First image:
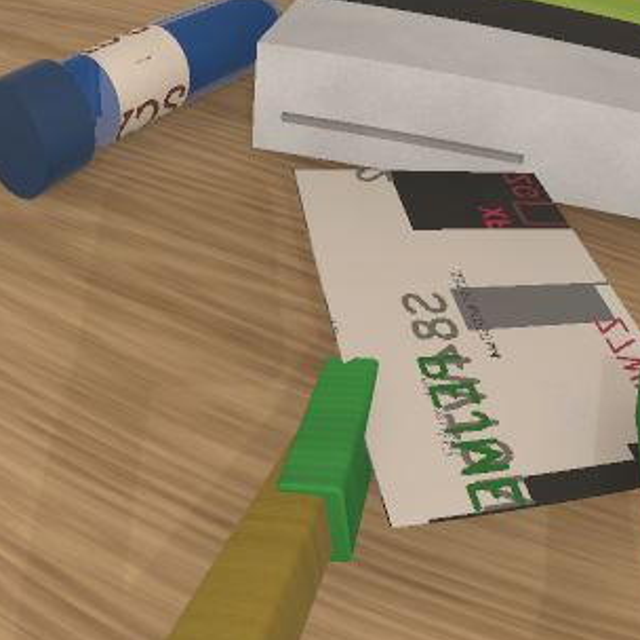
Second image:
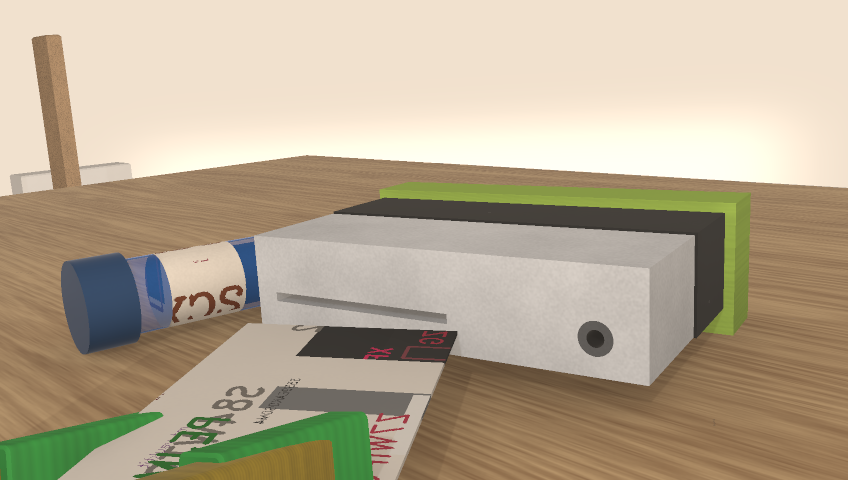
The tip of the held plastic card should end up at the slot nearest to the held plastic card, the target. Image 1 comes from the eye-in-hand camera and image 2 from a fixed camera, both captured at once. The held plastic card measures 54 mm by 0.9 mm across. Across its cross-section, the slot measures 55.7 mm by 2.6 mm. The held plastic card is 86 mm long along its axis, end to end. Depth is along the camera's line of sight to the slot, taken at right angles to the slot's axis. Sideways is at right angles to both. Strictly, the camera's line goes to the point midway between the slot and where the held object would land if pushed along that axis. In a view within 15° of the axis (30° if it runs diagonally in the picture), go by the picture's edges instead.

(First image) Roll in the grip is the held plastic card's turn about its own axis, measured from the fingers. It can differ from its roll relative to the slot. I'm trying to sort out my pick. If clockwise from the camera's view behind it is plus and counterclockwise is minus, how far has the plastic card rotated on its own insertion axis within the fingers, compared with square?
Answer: 13°
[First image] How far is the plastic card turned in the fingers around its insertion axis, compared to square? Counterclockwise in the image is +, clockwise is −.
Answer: -13°
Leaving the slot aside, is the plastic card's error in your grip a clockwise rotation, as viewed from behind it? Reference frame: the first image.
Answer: Yes
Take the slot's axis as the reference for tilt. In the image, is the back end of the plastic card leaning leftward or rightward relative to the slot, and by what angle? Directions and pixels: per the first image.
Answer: Rightward, 22°
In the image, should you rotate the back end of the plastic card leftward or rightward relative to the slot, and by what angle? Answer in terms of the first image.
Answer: Leftward, 22°
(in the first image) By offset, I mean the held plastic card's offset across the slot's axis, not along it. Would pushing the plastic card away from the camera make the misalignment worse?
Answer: Yes
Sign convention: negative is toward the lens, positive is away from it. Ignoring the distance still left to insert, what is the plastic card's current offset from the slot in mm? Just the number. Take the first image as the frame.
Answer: 1.3
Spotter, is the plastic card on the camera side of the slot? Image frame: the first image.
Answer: No
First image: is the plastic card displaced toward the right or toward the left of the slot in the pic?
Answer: toward the right
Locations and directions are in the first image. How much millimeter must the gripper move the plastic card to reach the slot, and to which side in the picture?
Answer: 6.1 mm to the left
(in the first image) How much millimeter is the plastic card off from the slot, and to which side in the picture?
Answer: 6.1 mm to the right
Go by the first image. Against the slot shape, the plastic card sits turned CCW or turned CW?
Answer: CW
